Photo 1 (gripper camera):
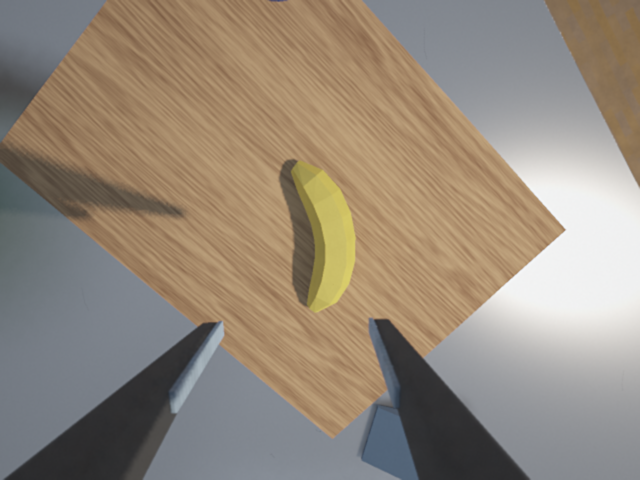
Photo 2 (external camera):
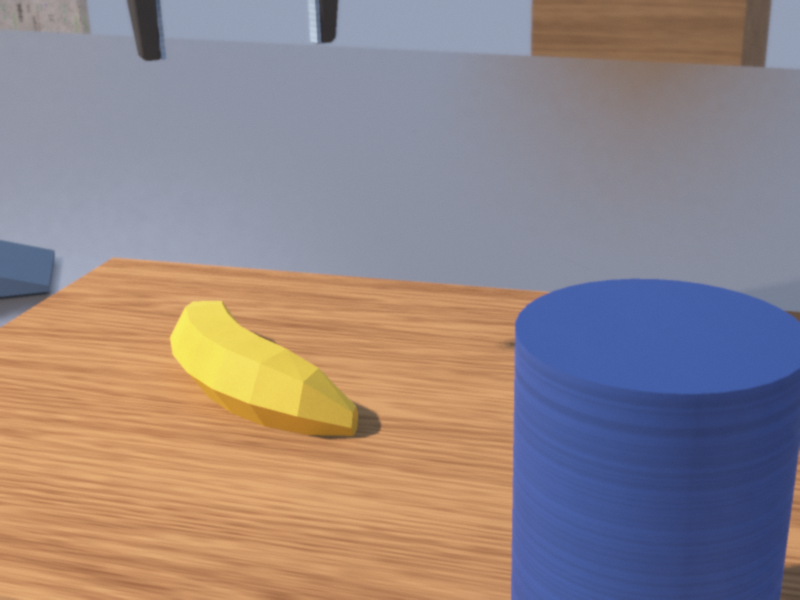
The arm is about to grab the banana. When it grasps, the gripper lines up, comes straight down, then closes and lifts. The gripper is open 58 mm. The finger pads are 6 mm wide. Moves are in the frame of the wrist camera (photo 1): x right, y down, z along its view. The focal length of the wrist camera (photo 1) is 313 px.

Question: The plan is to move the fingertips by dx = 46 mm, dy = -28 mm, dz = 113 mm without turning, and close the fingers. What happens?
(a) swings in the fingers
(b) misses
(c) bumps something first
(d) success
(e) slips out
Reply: c
